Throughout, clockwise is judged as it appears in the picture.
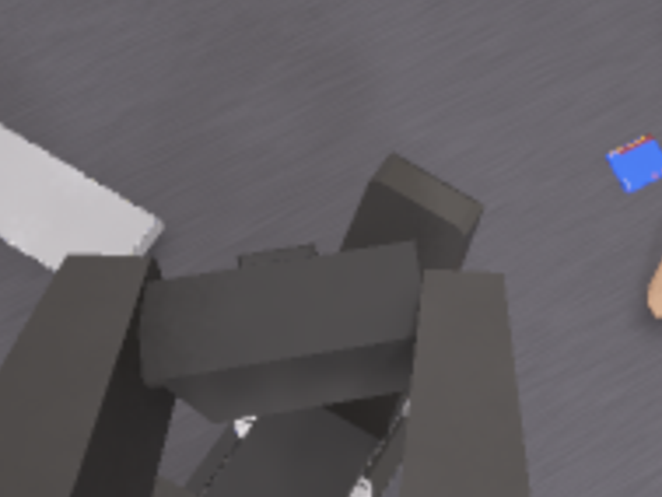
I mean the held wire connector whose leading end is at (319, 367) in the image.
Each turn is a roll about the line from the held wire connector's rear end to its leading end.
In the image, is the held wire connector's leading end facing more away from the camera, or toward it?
Away
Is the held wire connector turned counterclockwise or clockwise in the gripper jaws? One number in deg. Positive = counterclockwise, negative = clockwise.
12
